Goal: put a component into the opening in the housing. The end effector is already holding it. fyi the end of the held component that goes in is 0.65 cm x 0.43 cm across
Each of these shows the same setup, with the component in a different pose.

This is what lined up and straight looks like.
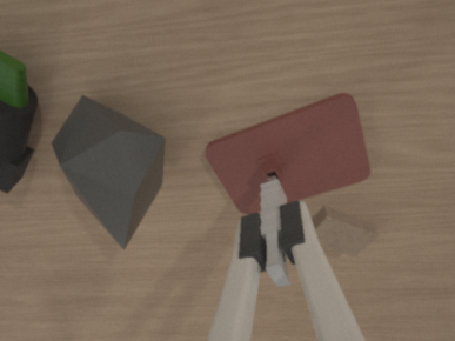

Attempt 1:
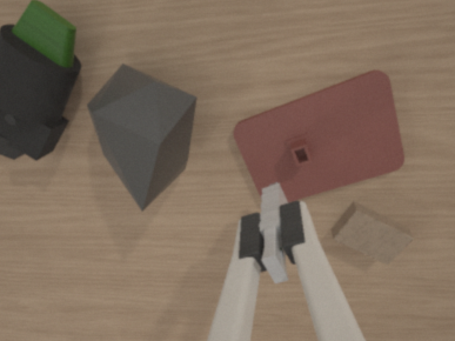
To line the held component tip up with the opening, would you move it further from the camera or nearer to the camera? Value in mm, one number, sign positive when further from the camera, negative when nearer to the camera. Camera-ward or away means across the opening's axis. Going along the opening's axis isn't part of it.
-15.9

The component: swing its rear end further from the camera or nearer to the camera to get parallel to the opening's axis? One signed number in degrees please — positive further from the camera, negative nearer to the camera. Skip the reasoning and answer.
-3.2

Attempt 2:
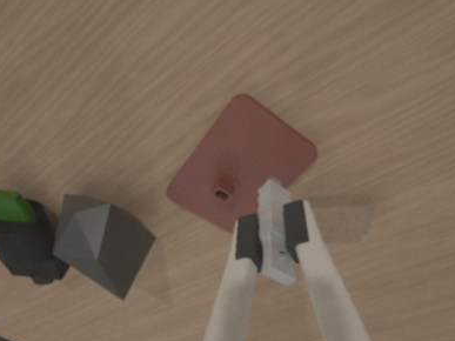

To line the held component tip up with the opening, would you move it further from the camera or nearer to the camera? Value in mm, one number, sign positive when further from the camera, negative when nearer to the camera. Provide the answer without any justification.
14.8

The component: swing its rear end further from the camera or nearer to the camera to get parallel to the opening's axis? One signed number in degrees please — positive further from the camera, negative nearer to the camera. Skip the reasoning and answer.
-1.4

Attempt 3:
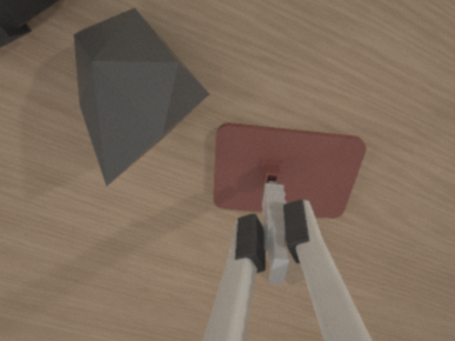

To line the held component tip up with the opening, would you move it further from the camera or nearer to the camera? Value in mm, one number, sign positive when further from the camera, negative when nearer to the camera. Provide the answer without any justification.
0.2

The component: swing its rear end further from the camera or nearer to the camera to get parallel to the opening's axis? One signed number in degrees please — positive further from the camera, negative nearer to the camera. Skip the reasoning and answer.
0.1

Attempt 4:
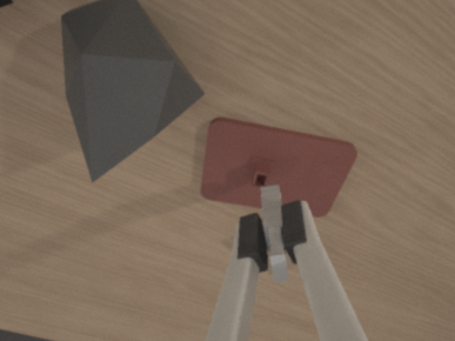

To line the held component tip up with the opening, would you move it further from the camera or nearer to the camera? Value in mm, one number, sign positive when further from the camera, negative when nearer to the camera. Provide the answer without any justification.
-2.0

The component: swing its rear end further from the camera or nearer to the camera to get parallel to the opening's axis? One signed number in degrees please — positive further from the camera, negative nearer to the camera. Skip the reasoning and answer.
9.2

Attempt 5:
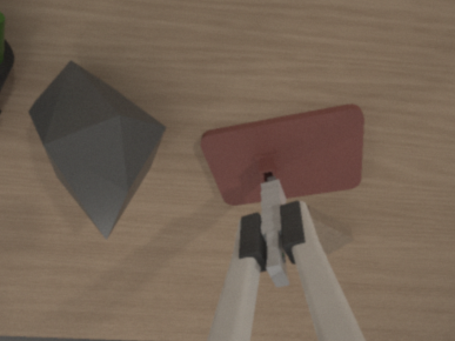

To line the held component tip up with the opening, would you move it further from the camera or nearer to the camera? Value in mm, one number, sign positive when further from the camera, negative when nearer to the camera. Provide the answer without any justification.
-2.5

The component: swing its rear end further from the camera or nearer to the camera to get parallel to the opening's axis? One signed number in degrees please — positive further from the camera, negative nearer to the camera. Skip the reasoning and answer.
6.2

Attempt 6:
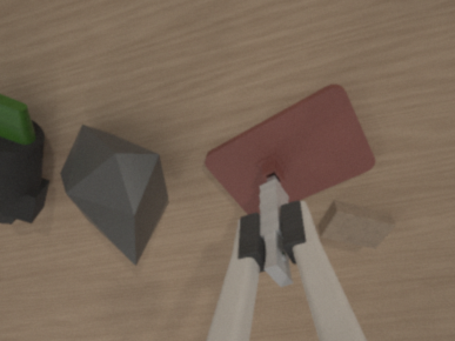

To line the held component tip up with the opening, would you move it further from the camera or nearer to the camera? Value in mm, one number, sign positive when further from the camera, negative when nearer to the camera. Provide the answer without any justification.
0.1

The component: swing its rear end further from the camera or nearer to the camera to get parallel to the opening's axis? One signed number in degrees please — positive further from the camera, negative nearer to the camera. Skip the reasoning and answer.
-0.1
